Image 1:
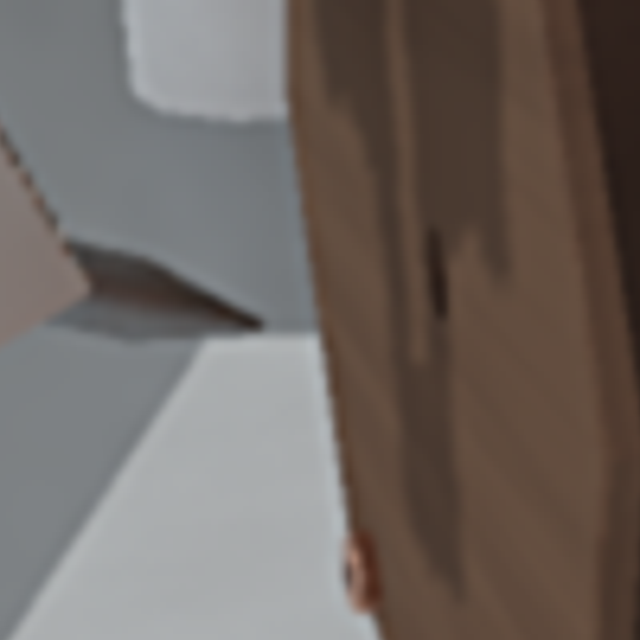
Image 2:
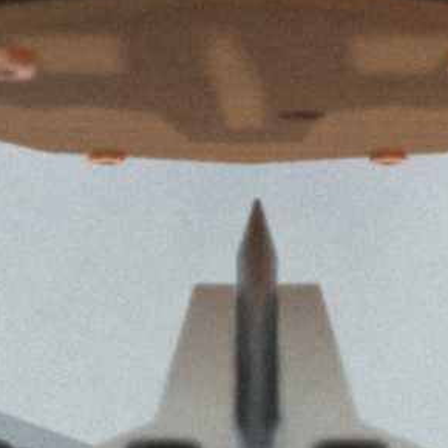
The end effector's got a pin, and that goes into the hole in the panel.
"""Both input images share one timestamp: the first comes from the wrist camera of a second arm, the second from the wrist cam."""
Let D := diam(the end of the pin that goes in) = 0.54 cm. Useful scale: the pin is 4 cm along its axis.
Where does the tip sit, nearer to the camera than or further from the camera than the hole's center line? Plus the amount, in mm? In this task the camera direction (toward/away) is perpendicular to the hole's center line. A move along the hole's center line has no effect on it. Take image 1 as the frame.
Further, 6 mm
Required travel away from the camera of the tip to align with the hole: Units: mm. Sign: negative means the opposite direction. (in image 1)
-6
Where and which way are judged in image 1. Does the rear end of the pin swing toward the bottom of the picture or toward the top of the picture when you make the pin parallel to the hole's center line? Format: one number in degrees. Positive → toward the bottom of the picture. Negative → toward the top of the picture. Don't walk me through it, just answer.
19.9
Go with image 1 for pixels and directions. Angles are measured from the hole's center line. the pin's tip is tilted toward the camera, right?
no
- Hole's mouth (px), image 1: (436, 272)
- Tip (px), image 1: (262, 327)
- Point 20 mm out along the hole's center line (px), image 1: (113, 315)
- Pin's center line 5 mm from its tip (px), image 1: (185, 310)
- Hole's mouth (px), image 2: (300, 115)
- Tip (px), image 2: (257, 199)
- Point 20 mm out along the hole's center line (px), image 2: (300, 273)
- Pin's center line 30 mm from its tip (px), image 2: (256, 422)
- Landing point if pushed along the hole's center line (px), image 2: (257, 120)
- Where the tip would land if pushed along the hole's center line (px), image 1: (421, 305)
